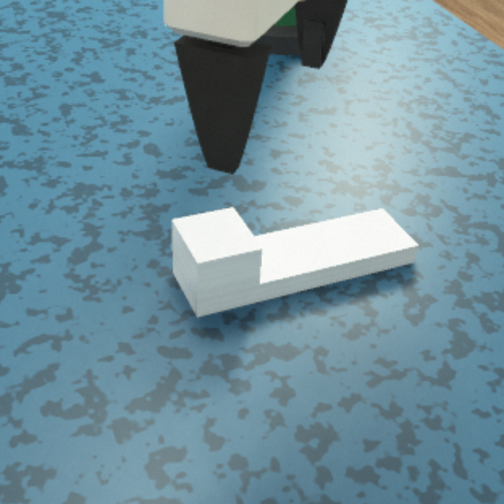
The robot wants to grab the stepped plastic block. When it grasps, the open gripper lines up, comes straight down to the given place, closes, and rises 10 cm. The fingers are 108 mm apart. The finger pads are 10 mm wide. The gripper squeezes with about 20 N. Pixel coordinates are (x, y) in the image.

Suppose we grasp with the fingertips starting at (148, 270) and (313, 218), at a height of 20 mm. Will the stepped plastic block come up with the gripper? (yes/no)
yes
